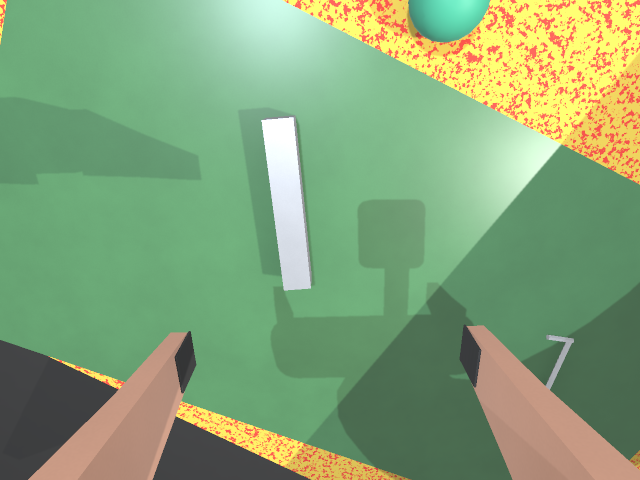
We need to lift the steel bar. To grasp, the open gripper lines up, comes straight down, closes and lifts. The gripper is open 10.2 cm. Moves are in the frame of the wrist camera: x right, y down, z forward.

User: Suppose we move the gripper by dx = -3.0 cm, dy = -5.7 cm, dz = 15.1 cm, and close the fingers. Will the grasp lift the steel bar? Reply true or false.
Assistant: true

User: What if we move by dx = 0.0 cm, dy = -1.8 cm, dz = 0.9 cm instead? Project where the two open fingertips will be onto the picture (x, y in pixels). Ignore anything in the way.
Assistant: (200, 297) and (453, 291)

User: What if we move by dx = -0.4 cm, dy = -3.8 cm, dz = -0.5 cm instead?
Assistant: (179, 250) and (456, 243)

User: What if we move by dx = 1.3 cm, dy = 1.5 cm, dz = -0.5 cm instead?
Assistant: (225, 393) and (502, 387)

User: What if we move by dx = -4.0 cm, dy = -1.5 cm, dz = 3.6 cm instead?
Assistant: (132, 294) and (348, 289)

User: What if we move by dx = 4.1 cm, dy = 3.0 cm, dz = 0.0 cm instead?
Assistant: (299, 425) and (568, 420)

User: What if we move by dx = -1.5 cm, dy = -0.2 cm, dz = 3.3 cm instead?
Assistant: (185, 324) and (403, 319)

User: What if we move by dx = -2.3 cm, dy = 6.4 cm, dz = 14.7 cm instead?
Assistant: (226, 379) and (361, 377)
